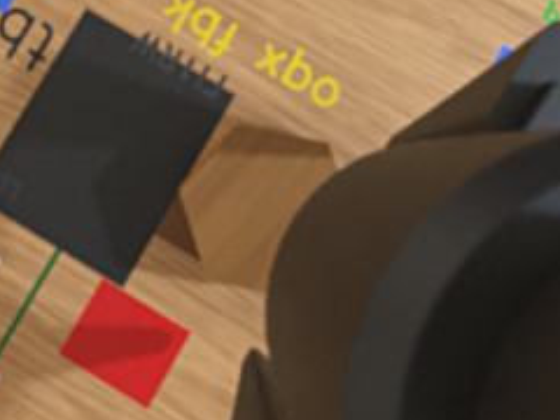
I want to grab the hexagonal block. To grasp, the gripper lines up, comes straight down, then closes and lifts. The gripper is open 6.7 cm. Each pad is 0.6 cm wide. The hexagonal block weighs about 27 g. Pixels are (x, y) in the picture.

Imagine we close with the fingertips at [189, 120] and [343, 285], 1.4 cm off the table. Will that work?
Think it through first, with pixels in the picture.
Way in: clear.
The fingers overlap it by 1.2 cm from their tips.
Width at the pads: 4.5 cm
Once gripped, the pads press on it about 5° from head-on.
Weight: about 27 g
Center of mass: [262, 207], 0.2 cm horizontally from the middle of where it's gripped
The pads can hold that.
Answer: Yes.
